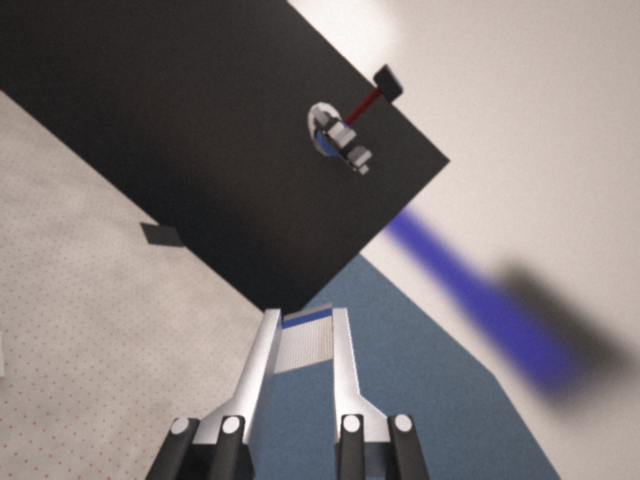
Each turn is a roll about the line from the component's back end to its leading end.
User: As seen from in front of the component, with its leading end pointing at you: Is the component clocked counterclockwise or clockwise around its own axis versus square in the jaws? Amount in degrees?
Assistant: 18 degrees clockwise

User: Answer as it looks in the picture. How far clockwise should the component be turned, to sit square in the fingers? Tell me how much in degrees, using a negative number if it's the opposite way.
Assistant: 18

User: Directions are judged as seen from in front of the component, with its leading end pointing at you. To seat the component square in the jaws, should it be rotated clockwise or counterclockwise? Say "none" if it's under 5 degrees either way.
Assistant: counterclockwise
